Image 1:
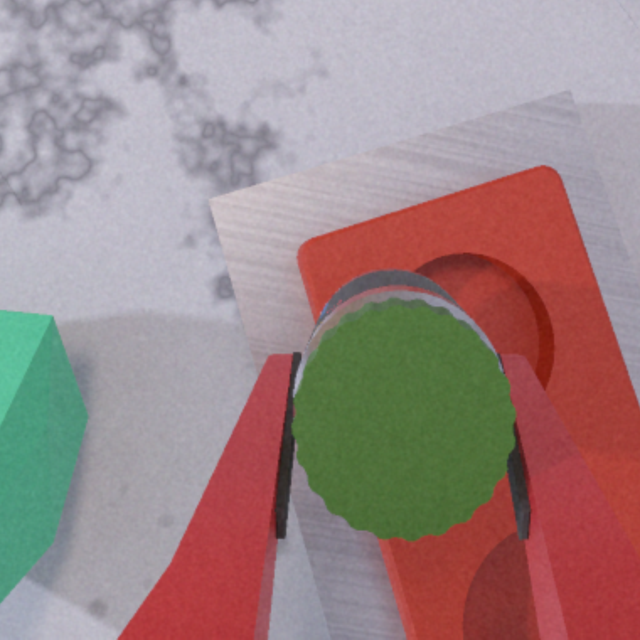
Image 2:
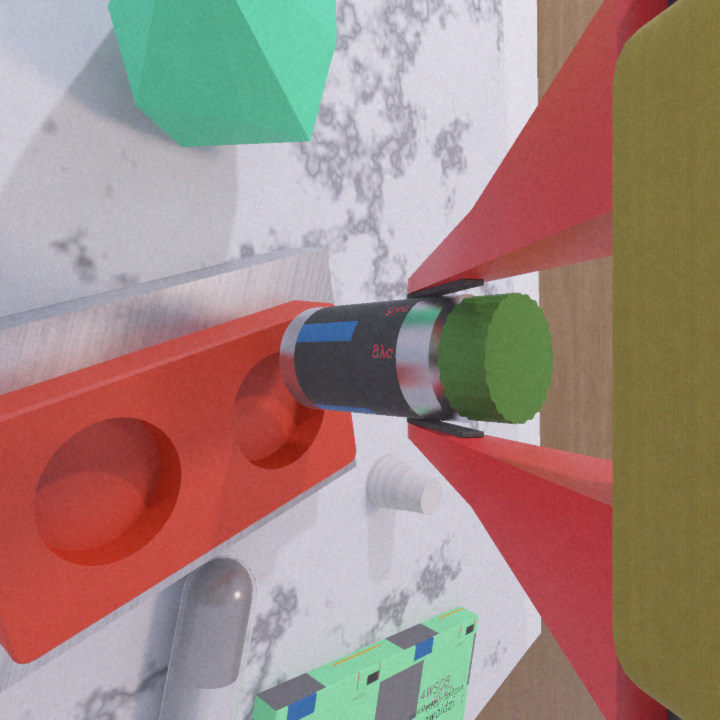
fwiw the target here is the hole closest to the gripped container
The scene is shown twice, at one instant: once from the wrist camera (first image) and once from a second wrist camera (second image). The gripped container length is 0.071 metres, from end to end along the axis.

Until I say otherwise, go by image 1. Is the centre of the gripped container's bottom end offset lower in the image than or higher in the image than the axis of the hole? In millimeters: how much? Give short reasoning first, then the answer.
Leading end at (390, 346), hole at (467, 345)
Gap along the axis ≈ 12.8 mm
Pushed straight in, it lands at (381, 341)
Its miss has a component of 4.6 px toward the top of the picture
Scale that way ≈ 4.88 px/mm
Offset = 4.6 / 4.88 = 0.9 mm
Answer: Higher, 0.9 mm
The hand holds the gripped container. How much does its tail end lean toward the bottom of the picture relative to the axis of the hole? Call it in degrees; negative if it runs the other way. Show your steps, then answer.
Leading end at (390, 346)
50 mm back along its center line: (398, 392)
If it were straight, that would be at (439, 372)
The difference has a component of 18.9 px toward the bottom of the picture
At about 6.92 px/mm, that's 18.9 / 6.92 = 2.7 mm
Its tail end leans asin(2.7 / 50) = 3° that way, so its leading end points toward the top of the picture
Answer: 3
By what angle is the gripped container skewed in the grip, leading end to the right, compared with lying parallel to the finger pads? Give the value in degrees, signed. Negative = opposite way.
0
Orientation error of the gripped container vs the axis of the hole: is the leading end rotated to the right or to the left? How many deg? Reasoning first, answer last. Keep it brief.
Leading end at (390, 346)
50 mm back along its center line: (398, 392)
If it were straight, that would be at (439, 372)
The difference has a component of 40.0 px to the left
At about 6.48 px/mm, that's 40.0 / 6.48 = 6.2 mm
Its tail end leans asin(6.2 / 50) = 7° that way, so its leading end points to the right
Answer: Right, 7°
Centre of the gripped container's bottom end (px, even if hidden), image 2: (315, 358)
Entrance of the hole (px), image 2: (282, 410)
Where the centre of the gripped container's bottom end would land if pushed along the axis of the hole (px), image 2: (288, 353)
